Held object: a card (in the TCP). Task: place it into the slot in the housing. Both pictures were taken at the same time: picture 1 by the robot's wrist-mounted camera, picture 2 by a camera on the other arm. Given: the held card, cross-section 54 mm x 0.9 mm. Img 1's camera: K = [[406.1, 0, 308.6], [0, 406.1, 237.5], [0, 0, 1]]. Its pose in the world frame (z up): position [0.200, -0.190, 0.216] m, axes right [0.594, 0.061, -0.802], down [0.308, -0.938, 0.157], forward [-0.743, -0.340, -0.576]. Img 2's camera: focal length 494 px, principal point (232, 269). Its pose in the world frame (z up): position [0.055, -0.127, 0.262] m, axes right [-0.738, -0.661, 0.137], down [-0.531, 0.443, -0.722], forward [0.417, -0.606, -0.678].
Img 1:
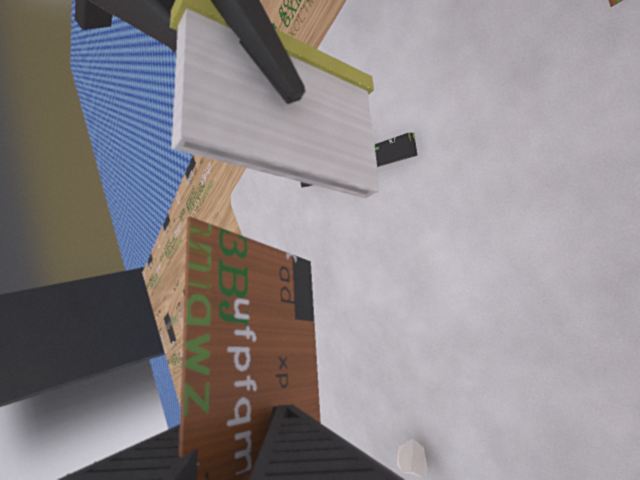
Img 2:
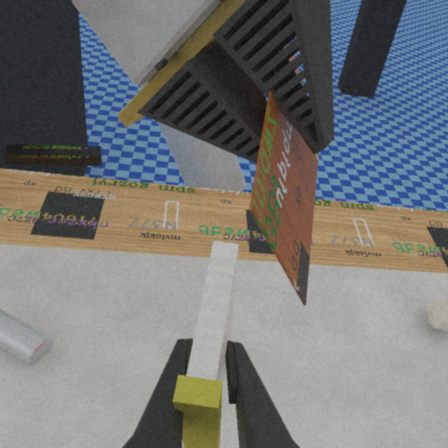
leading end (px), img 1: (261, 243)
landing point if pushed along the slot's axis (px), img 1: (260, 195)
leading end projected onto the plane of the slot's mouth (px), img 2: (276, 305)
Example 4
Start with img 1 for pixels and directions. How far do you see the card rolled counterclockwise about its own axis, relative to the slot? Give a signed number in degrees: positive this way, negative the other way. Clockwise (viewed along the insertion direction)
-25
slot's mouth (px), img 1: (289, 173)
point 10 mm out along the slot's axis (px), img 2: (229, 269)
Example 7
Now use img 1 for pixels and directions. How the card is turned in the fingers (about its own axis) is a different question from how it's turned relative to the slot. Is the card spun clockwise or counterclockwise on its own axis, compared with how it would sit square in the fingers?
counterclockwise
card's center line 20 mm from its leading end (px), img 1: (262, 315)
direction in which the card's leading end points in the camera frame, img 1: [-0.06, -0.95, 0.30]
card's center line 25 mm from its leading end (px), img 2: (288, 201)
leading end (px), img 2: (281, 264)
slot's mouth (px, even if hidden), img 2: (224, 298)
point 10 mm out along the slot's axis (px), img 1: (291, 209)
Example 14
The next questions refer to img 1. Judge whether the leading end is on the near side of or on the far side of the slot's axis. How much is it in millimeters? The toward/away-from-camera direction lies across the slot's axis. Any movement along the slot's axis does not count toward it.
13.2 mm to the far side
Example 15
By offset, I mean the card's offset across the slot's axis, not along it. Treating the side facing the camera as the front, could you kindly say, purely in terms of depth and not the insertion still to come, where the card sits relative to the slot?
Behind it
